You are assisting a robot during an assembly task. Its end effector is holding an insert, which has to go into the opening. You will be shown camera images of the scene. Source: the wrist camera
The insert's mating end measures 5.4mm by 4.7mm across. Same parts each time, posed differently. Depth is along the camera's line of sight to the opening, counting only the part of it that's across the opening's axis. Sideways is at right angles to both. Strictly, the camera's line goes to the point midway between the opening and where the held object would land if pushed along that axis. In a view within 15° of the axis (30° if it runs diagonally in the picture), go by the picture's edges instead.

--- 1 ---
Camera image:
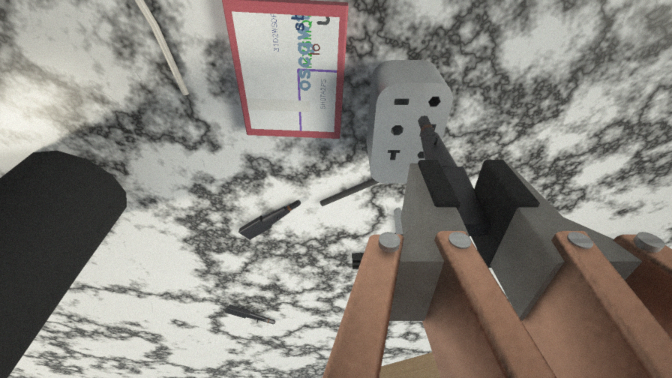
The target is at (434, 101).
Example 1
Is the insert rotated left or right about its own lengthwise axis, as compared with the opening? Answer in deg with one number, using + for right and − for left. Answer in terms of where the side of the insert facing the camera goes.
-2.0
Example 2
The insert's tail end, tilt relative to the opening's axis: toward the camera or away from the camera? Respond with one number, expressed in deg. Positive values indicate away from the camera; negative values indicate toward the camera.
0.2
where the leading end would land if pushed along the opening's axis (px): (416, 102)
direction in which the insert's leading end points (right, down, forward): [0.01, -0.68, 0.73]

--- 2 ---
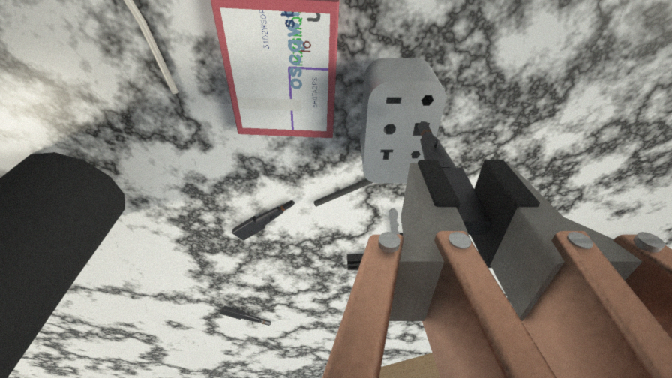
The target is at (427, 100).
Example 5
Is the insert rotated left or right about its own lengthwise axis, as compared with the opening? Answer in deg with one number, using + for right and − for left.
0.0
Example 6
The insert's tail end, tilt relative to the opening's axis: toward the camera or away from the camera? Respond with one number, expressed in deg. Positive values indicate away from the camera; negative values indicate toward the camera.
-3.1
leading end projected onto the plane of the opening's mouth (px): (416, 110)
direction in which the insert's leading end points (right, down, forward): [0.02, -0.64, 0.77]

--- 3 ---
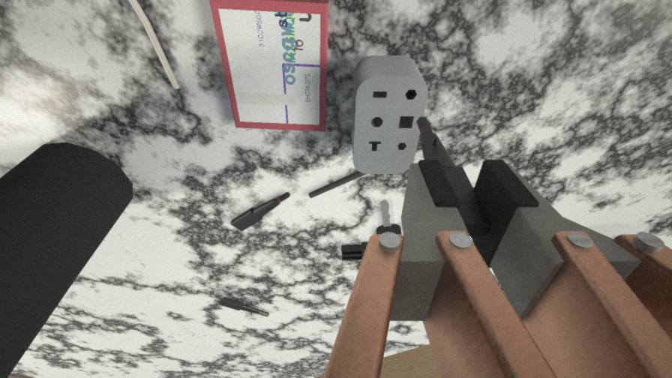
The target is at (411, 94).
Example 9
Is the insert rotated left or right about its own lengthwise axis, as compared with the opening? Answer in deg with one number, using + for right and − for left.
0.0
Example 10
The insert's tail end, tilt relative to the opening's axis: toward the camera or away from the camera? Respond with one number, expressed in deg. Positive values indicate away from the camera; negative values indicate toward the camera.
0.0
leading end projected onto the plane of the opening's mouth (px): (411, 94)
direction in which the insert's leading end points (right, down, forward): [0.00, -0.67, 0.74]
